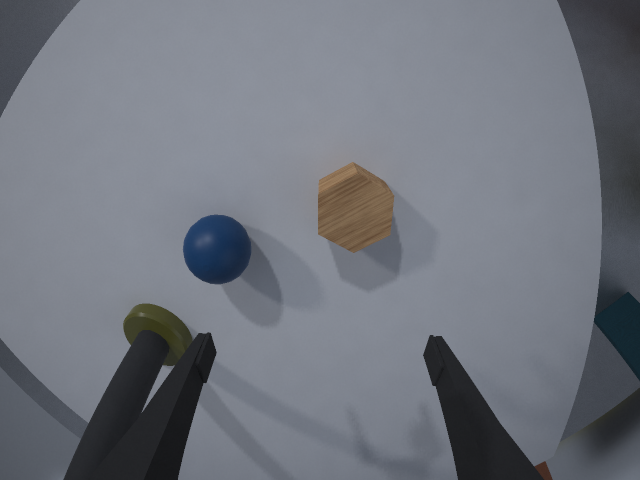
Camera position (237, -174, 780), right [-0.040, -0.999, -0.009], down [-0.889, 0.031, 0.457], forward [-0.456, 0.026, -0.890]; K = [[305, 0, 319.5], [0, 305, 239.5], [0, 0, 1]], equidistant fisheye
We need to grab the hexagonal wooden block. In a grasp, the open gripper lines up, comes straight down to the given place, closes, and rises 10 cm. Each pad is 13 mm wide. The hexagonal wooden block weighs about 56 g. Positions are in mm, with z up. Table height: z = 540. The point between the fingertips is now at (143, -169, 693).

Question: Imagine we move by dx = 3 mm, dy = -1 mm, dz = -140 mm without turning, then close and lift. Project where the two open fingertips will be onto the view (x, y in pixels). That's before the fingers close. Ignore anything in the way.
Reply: (265, 211) and (378, 213)

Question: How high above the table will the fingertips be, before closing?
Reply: 13 mm

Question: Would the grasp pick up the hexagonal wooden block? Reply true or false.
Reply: false

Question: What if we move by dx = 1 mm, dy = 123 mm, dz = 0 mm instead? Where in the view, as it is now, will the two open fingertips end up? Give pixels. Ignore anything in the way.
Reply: (38, 317) and (153, 341)

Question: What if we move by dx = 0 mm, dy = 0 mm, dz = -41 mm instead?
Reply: (235, 287) and (406, 289)

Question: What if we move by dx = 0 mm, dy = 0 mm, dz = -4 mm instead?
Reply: (216, 335) and (423, 338)

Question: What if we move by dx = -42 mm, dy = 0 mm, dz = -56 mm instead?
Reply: (253, 325) and (393, 327)
